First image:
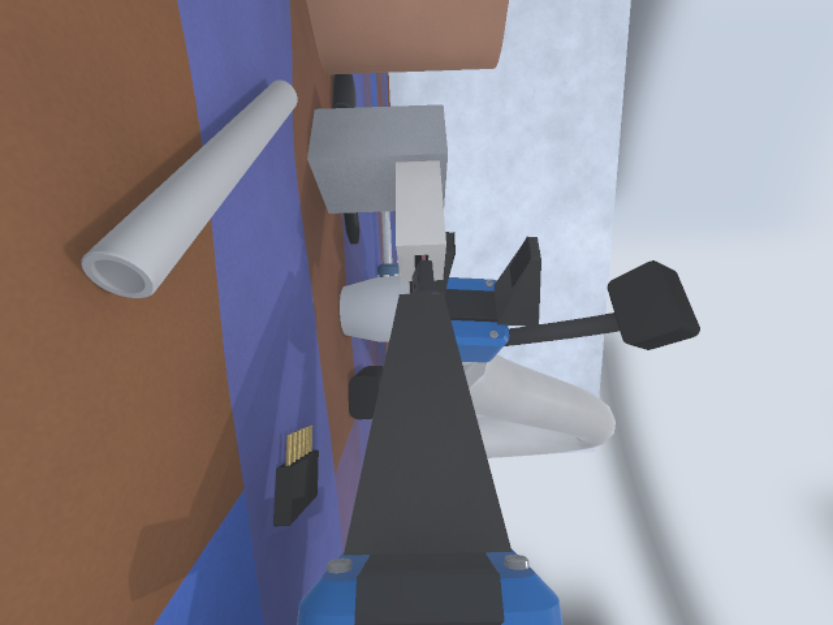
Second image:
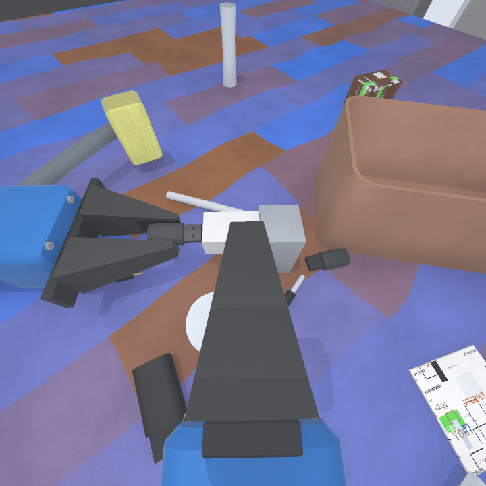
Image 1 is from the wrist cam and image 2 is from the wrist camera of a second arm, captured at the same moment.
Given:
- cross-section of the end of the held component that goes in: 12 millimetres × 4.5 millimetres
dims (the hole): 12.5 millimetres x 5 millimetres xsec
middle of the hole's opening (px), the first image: (421, 264)
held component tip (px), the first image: (421, 268)
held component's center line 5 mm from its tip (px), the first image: (422, 280)
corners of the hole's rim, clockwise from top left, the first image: (414, 255), (428, 254), (428, 273), (415, 273)
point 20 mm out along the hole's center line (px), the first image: (423, 315)
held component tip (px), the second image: (201, 233)
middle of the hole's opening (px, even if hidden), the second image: (204, 233)
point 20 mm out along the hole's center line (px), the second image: (175, 234)
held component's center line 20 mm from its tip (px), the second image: (172, 234)
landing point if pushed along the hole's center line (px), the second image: (204, 233)
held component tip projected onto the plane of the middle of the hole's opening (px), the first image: (421, 264)

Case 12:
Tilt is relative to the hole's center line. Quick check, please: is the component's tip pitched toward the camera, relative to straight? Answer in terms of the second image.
No

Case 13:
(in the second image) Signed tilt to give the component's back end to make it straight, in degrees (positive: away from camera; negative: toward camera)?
+2°

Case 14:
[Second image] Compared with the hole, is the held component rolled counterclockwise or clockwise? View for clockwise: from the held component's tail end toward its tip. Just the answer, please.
clockwise

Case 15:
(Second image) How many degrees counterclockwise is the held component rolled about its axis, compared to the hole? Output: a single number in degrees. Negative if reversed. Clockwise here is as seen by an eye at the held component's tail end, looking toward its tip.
-16

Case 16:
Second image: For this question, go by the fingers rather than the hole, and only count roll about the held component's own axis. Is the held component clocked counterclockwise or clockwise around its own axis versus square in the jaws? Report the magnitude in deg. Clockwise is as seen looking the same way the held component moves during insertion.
16° clockwise
